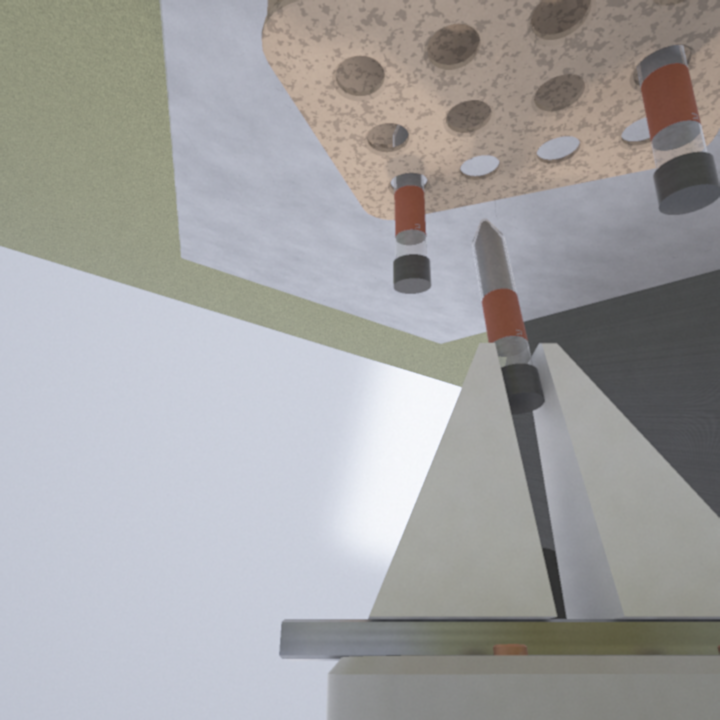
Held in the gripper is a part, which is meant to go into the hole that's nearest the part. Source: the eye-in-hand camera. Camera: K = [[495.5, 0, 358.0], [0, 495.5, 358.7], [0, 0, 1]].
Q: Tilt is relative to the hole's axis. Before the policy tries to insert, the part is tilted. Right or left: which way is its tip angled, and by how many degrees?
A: Left, 4.5 degrees
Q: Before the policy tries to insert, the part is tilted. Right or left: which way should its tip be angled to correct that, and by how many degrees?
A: Right, 4.5 degrees
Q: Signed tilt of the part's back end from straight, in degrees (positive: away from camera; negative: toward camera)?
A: -15.9°
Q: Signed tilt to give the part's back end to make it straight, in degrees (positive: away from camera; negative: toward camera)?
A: +15.9°
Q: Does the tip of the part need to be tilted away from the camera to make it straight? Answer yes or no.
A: no
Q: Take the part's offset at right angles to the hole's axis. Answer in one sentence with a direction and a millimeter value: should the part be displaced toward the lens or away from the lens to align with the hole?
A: It should be displaced 5 mm toward the lens.
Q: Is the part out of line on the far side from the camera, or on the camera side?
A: On the far side from the camera, 5 mm.
